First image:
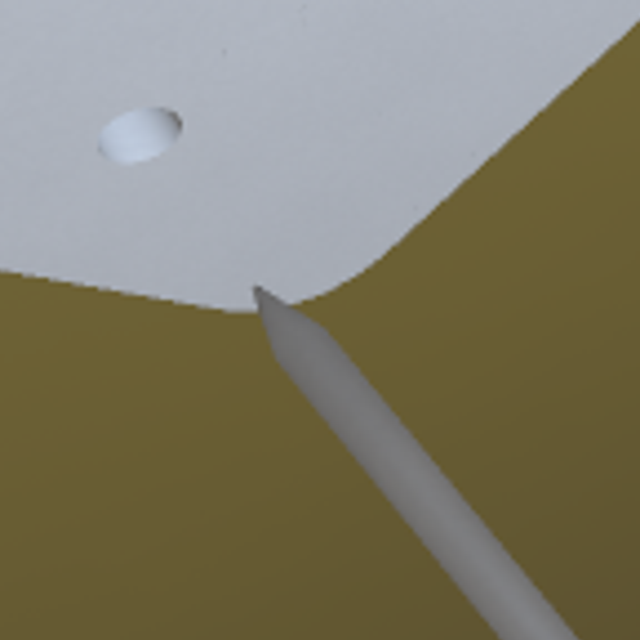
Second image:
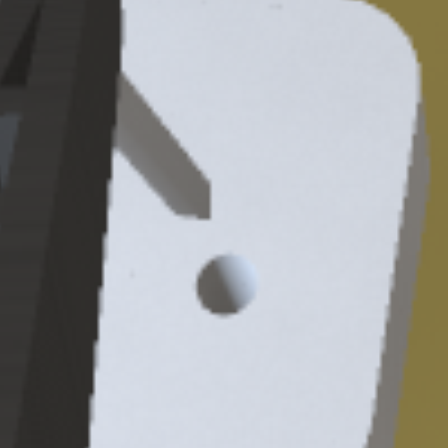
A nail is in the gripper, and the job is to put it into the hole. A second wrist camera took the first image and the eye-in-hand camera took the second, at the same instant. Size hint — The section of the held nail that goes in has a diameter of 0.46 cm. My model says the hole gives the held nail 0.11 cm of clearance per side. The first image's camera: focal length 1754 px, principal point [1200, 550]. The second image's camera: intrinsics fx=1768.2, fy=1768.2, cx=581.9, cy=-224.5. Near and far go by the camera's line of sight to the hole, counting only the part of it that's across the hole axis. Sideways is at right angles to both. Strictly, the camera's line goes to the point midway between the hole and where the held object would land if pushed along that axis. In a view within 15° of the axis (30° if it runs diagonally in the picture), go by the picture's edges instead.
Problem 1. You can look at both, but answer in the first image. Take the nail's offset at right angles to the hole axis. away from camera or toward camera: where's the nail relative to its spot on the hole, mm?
away from camera, 1.6 mm
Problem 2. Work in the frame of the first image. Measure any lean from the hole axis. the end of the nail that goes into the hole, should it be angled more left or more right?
right
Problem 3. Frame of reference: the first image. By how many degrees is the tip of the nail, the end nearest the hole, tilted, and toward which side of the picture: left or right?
5° to the left
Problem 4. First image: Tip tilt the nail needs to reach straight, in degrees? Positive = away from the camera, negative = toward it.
-5°
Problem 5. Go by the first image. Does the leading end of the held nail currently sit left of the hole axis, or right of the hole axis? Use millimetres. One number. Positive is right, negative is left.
1.2
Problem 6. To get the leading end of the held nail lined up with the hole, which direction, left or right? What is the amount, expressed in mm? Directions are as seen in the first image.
1.2 mm left
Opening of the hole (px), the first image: [140, 135]
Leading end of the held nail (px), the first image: [255, 288]
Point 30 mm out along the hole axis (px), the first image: [319, 418]
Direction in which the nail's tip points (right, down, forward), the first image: [-0.67, -0.72, 0.19]
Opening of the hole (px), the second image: [227, 284]
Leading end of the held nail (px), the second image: [207, 216]
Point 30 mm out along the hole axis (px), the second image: [183, 188]
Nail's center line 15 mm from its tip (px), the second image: [164, 165]
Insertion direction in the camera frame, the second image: [-0.03, 0.55, 0.84]
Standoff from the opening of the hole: 16.1 mm
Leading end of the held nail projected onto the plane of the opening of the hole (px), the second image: [229, 266]
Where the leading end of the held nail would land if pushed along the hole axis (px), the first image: [161, 139]
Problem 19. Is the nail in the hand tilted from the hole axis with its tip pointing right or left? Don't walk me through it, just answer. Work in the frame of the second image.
Right
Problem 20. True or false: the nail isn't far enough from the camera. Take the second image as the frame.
False
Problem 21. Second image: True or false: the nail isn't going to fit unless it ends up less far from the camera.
True
